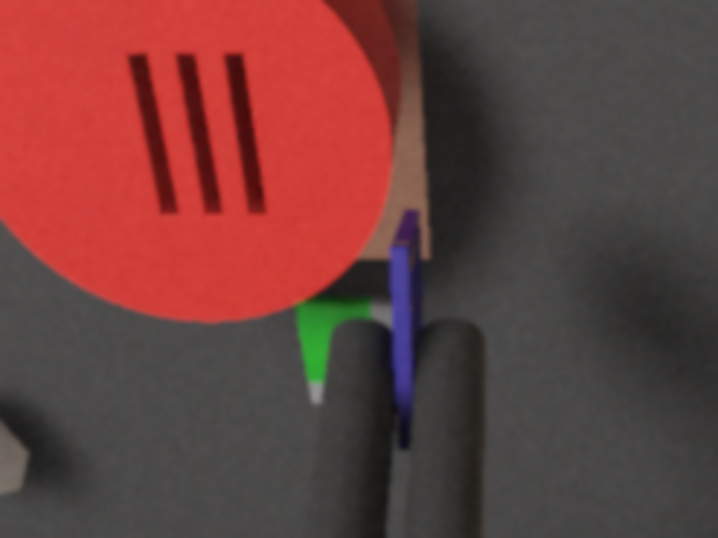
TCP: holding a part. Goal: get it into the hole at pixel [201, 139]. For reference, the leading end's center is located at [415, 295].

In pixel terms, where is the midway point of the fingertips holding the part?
[409, 348]
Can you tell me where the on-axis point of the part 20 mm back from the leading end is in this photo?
[408, 328]
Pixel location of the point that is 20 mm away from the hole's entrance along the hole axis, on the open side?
[170, 209]
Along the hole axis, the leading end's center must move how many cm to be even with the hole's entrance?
1.45 cm
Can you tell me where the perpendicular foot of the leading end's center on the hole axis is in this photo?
[179, 188]
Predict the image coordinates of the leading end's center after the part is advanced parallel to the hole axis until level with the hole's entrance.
[420, 241]
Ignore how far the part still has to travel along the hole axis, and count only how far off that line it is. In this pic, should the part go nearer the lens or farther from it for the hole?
Nearer
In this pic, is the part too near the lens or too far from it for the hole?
Too far
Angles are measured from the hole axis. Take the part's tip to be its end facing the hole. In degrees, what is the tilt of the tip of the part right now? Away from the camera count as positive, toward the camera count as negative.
+21.3°
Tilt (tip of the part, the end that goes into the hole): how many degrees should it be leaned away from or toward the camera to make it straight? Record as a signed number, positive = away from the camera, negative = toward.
-21.3°
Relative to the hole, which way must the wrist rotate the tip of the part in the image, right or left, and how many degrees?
Left, 5.4 degrees
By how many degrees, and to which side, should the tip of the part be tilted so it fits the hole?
5.4° to the left
